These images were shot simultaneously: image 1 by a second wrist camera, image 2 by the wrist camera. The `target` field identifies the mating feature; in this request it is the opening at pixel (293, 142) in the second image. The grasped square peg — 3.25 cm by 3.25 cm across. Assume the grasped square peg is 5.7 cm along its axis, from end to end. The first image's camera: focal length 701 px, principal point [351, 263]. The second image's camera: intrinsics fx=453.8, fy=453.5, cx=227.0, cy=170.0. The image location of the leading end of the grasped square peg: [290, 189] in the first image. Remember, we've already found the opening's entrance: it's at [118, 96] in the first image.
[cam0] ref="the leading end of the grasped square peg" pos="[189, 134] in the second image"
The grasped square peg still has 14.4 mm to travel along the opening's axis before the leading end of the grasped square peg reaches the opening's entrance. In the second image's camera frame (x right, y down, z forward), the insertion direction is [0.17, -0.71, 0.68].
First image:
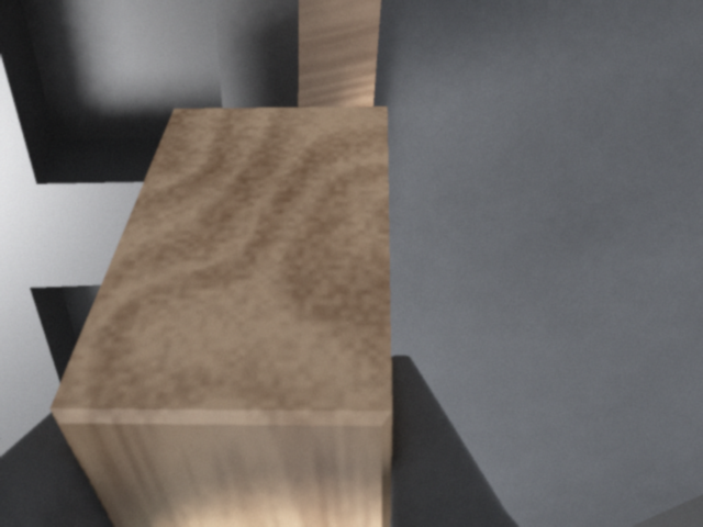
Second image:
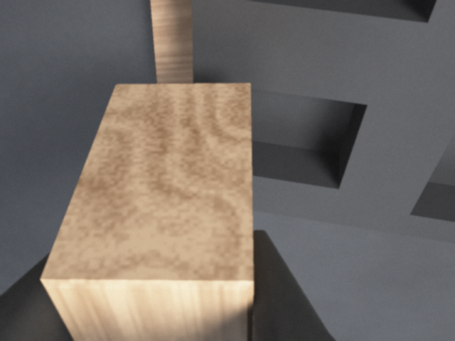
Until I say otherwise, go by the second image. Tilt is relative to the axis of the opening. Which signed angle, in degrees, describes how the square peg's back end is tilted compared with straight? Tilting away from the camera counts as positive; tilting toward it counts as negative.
-4.5°
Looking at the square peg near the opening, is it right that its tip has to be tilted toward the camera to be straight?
Yes
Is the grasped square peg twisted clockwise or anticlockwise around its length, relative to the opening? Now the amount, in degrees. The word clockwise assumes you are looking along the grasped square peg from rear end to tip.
Anticlockwise, 4.6 deg
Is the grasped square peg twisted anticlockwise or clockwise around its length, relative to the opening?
Anticlockwise
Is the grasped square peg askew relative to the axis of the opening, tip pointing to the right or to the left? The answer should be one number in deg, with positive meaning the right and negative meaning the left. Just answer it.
-7.6
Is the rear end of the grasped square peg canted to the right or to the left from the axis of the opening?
Right
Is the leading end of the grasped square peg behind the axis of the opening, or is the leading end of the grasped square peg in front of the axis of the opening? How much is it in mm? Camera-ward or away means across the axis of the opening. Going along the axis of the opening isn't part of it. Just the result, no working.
In front, 8 mm
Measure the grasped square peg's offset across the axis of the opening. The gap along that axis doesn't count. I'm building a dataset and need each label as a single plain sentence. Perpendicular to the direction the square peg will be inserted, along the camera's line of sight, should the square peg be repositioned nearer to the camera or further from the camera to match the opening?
It should be repositioned further from the camera.
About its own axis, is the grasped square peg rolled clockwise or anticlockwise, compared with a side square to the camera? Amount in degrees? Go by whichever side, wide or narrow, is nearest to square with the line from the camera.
Anticlockwise, 11.5 deg
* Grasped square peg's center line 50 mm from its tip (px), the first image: [250, 448]
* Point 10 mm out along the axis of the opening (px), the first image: [109, 124]
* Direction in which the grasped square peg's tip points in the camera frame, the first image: [0.03, -0.68, 0.73]
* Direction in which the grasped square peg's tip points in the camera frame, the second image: [0.03, -0.68, 0.73]
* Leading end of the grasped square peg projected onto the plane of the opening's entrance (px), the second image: [200, 101]
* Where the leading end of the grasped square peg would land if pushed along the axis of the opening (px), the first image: [286, 146]
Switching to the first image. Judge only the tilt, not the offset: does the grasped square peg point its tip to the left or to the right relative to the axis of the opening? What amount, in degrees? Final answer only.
Right, 7.2 deg
